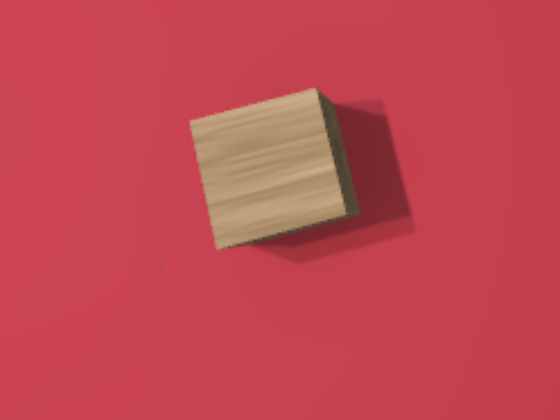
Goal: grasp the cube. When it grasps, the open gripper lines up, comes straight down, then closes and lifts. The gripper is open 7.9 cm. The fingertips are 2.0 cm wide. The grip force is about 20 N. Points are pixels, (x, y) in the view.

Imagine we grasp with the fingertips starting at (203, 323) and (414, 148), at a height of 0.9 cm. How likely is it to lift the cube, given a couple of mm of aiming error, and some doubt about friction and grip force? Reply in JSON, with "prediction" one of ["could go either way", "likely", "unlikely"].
{"prediction": "unlikely"}
